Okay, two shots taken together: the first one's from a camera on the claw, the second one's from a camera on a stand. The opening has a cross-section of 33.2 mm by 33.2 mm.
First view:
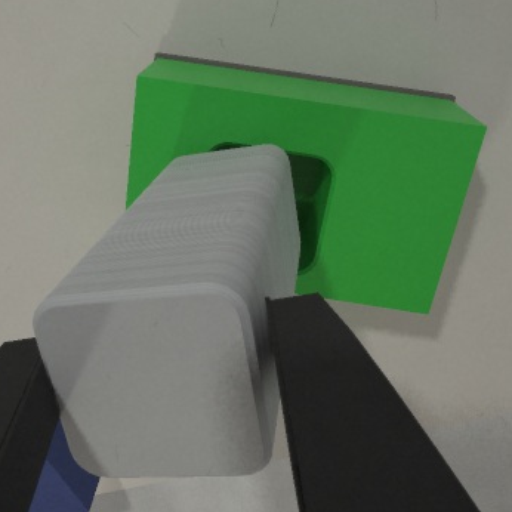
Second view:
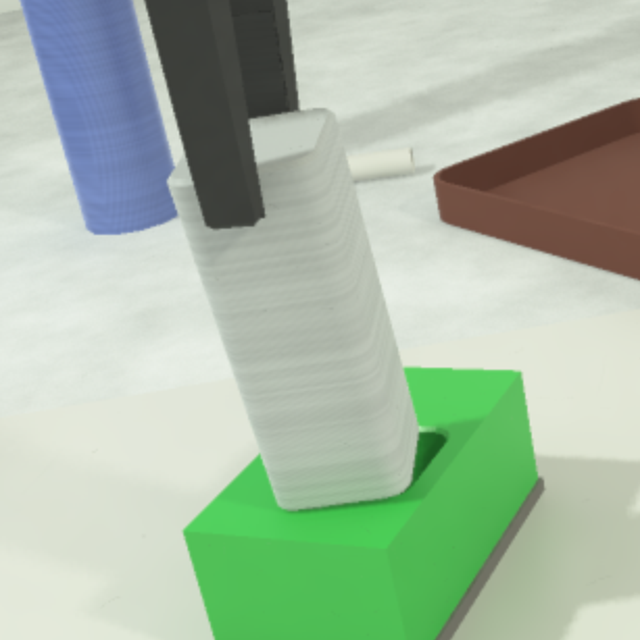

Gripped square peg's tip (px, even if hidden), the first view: (234, 208)
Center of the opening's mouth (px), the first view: (262, 211)
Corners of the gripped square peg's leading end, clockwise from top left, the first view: (168, 161), (283, 145), (298, 255), (190, 266)
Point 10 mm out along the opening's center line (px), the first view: (261, 225)
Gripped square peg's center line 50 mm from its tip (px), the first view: (198, 288)
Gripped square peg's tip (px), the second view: (351, 467)
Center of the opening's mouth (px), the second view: (367, 459)
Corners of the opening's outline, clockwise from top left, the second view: (338, 424), (452, 430), (399, 498), (277, 489)
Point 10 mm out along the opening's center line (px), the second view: (359, 424)
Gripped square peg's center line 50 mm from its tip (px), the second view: (297, 290)
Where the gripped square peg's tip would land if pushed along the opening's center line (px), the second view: (352, 474)
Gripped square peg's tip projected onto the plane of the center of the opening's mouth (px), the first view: (234, 206)
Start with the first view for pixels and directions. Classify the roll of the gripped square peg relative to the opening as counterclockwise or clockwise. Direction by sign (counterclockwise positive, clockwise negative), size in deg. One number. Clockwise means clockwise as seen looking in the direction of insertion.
18
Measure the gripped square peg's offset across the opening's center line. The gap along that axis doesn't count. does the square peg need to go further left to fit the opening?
no
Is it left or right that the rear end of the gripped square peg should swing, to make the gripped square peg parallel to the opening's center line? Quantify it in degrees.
Right, 6°
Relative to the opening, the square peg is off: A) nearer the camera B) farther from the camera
A
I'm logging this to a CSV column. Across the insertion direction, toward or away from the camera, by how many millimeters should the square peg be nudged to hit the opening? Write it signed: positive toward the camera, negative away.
-0.9
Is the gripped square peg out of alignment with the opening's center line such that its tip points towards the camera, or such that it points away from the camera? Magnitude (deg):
Away, 1°
